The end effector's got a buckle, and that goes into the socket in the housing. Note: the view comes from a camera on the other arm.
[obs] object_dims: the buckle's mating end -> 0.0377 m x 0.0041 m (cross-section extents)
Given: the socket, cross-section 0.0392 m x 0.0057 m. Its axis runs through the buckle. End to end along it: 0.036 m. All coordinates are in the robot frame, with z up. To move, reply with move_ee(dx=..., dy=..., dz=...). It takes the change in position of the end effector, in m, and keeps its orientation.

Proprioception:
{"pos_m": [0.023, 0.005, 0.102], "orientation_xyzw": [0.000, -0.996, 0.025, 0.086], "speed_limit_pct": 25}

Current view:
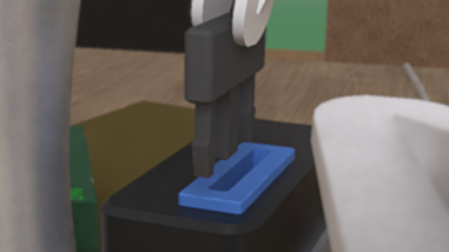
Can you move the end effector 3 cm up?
move_ee(dx=0.000, dy=0.000, dz=0.030)
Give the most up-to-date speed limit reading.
25%
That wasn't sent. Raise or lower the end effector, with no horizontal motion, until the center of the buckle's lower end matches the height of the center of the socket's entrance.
move_ee(dx=0.000, dy=0.000, dz=-0.008)
